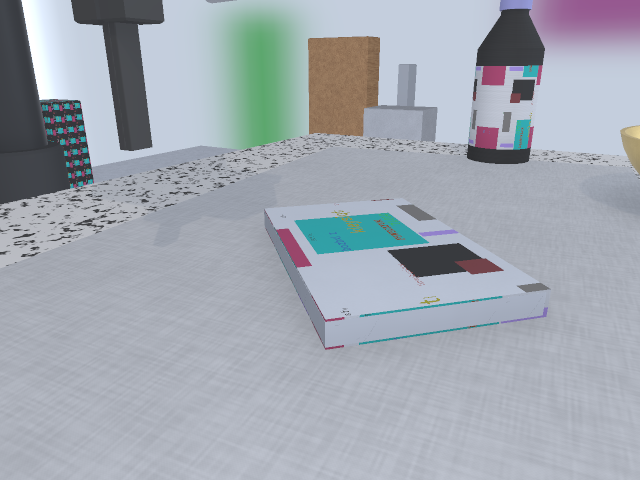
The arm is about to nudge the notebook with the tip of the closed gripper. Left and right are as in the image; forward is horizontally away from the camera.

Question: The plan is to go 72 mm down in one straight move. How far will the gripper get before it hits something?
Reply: About 64 mm
